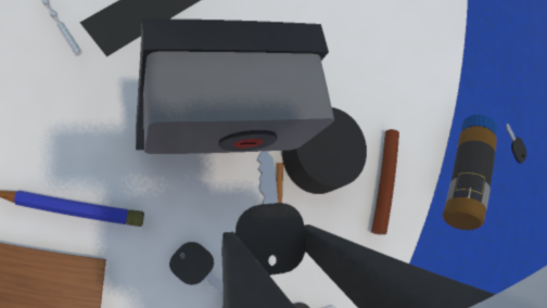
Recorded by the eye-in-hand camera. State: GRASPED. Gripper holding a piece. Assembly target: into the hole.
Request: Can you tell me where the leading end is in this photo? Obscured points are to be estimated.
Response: (263, 151)
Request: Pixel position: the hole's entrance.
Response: (248, 143)
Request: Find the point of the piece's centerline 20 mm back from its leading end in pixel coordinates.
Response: (268, 203)
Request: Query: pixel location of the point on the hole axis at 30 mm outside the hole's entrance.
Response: (254, 215)
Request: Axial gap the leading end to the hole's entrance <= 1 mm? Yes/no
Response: No
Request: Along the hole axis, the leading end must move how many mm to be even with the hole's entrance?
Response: 6.9 mm
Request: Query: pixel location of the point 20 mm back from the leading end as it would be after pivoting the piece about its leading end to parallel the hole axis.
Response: (268, 203)
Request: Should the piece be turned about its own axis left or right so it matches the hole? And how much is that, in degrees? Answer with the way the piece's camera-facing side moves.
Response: Unclear from this view: somewhere between 13° left and 16° right. A closer look or another angle would help.
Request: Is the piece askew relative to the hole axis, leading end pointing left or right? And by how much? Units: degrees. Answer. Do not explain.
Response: 0°
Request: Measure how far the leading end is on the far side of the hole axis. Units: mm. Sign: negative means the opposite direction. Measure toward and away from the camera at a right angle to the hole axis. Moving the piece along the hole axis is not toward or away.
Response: -10.1
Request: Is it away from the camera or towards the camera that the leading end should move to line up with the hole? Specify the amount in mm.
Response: Away, 10.1 mm
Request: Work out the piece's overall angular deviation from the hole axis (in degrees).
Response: 0°
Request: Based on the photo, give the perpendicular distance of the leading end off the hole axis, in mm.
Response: 11.6 mm
